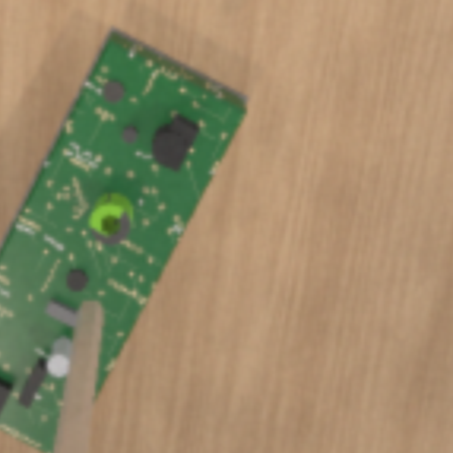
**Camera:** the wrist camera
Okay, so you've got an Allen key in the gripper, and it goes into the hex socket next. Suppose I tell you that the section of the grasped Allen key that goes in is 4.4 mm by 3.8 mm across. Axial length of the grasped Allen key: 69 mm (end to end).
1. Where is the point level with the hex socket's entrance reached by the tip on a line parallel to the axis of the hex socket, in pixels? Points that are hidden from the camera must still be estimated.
(111, 221)

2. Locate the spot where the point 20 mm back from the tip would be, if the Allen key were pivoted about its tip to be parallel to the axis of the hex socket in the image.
(73, 383)

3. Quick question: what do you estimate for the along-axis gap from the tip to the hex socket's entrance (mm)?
35 mm

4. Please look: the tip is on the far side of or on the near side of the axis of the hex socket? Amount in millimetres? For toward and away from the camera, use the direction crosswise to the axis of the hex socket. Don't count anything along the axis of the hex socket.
near side, 1 mm

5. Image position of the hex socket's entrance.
(110, 225)

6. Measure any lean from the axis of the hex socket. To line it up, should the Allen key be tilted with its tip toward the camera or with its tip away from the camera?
Tilt it 2° with its tip toward the camera.

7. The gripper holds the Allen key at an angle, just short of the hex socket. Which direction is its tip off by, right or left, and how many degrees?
Left, 3 degrees

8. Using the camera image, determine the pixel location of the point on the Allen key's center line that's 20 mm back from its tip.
(81, 379)

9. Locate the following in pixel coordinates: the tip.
(91, 310)
